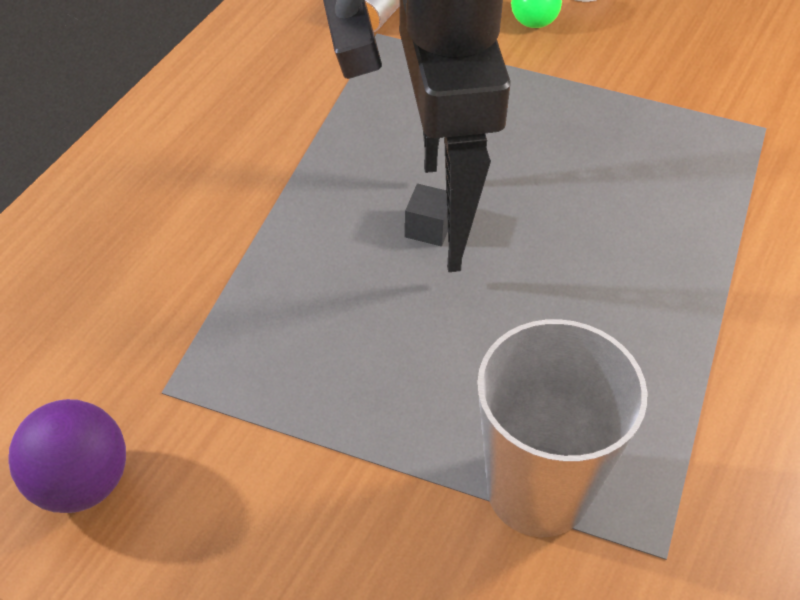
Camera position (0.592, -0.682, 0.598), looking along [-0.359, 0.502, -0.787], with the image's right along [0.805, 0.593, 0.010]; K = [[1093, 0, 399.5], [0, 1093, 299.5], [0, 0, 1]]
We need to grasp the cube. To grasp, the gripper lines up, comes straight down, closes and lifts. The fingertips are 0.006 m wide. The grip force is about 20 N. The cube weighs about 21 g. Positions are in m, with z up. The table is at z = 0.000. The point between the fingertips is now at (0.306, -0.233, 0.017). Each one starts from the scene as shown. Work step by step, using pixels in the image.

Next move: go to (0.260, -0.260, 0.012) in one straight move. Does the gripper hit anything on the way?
Path of the gripper's tip: (441, 217) to (368, 215)
Height above the table: 0.017 m to 0.012 m
Nothing is in the way.
Answer: No

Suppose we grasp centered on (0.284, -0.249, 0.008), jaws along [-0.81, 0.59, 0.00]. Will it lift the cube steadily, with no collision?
Open fingertips: (385, 182) and (423, 272)
Their height above the table: 0.008 m
Way in: clear.
The fingers overlap it by 0.021 m from their tips.
They meet a corner or a slope.
That's too steep for friction to hold.
Answer: No

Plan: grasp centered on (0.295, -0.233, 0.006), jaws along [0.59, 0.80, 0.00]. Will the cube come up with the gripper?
Open fingertips: (370, 235) and (488, 208)
Their height above the table: 0.006 m
Way in: clear.
The fingers overlap it by 0.023 m from their tips.
Width at the pads: 0.038 m
Once gripped, the pads press on it about 10° from head-on.
Weight: about 21 g
Center of mass: (429, 215), 0.002 m horizontally from the middle of where it's gripped
The pads can hold that.
Answer: Yes

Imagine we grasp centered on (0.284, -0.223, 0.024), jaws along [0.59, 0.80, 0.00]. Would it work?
Open fingertips: (365, 203) and (485, 177)
Their height above the table: 0.024 m
Way in: clear.
The fingers overlap it by 0.005 m from their tips.
They meet a corner or a slope.
That's too steep for friction to hold.
Answer: No.

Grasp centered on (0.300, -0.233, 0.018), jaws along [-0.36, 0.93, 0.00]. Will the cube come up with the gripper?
Open fingertips: (420, 260) and (451, 170)
Their height above the table: 0.018 m
Way in: clear.
The fingers overlap it by 0.011 m from their tips.
Width at the pads: 0.028 m
Once gripped, the pads press on it head-on.
Weight: about 21 g
Center of mass: (429, 215), 0.005 m horizontally from the middle of where it's gripped
The pads can hold that.
Answer: Yes

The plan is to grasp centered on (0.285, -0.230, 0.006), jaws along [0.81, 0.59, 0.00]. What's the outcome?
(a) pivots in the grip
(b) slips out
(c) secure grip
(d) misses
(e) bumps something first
Open fingertips: (358, 212) and (482, 213)
Their height above the table: 0.006 m
Way in: clear.
The fingers overlap it by 0.022 m from their tips.
Width at the pads: 0.029 m
Once gripped, the pads press on it about 5° from head-on.
Weight: about 21 g
Center of mass: (429, 215), 0.011 m horizontally from the middle of where it's gripped
The pads can hold that.
Answer: c

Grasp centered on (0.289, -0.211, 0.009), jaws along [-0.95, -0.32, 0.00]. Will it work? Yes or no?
Open fingertips: (380, 183) and (499, 211)
Their height above the table: 0.009 m
Way in: clear.
Between the pads: nothing. They close 0.006 m to the side of it.
Answer: No

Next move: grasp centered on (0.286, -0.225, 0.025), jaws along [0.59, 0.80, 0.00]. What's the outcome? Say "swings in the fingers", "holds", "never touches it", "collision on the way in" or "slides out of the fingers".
Open fingertips: (365, 204) and (485, 178)
Their height above the table: 0.025 m
Way in: clear.
The fingers overlap it by 0.004 m from their tips.
They meet a corner or a slope.
That's too steep for friction to hold.
Answer: slides out of the fingers
